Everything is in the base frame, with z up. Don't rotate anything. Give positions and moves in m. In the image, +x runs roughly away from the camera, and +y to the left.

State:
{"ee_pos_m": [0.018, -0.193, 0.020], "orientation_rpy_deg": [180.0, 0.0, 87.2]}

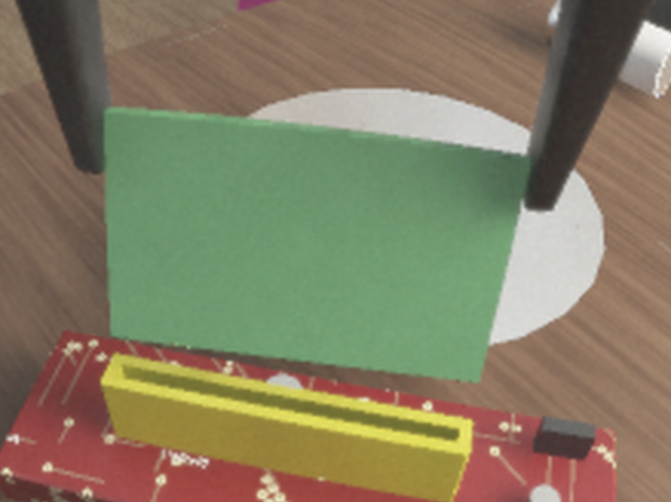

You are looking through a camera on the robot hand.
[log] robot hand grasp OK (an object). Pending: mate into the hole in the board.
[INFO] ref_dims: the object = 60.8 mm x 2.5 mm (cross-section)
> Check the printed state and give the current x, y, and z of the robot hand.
[0.018, -0.193, 0.020]
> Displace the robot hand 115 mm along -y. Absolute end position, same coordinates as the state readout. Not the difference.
[0.018, -0.308, 0.020]
